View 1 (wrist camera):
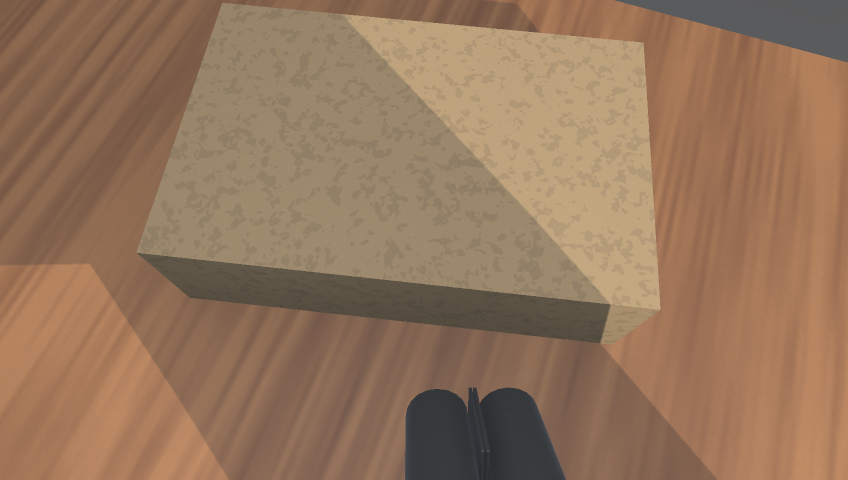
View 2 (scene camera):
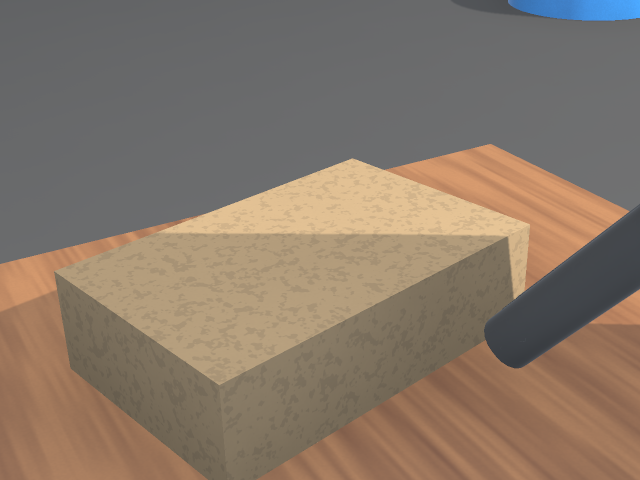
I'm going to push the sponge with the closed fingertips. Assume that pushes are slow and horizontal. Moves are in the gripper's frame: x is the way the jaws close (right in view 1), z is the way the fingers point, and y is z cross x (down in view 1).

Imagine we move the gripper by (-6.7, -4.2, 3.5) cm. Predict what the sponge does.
It slides, and turns clockwise by about 20° (seen from above).

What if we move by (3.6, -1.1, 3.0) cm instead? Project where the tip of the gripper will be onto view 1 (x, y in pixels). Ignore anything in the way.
(608, 306)
